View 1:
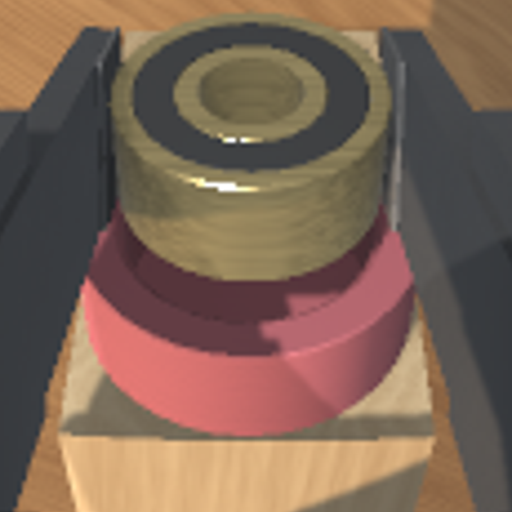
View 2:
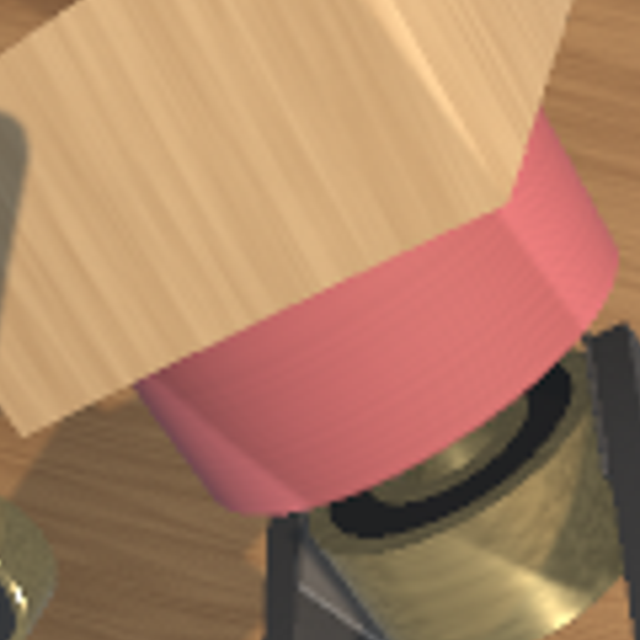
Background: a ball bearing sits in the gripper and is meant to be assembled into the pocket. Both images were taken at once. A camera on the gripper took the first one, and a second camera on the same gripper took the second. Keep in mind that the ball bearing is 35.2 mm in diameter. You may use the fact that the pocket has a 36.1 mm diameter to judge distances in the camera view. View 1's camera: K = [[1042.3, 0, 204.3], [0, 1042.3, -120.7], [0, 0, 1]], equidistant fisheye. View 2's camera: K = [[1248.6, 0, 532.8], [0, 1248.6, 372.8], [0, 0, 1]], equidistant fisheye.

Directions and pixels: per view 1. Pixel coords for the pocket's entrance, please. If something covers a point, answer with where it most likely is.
(249, 218)
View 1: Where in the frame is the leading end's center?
(250, 182)
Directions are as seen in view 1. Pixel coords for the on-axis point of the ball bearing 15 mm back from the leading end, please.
(250, 97)
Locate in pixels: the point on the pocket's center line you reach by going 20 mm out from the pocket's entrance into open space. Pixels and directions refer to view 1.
(250, 112)
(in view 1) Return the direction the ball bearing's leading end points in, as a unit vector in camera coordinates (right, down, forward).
[0.02, 0.89, 0.46]
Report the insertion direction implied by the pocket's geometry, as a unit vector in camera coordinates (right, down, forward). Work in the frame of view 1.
[0.02, 0.89, 0.46]
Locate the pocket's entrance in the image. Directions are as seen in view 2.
(406, 359)
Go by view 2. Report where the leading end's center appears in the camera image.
(447, 443)
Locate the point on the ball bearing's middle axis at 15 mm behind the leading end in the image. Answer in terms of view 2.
(514, 545)
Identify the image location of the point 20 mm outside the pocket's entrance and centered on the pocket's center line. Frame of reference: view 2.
(497, 500)
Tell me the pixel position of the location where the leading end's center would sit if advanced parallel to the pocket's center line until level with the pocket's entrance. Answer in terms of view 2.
(401, 371)
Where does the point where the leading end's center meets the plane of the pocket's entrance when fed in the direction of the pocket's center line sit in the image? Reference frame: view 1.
(249, 231)
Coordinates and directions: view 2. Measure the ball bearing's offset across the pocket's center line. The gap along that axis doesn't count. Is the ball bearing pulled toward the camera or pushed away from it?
pulled
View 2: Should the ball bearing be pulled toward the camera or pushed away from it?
pushed
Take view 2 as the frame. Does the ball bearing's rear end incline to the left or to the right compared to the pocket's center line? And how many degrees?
0 deg
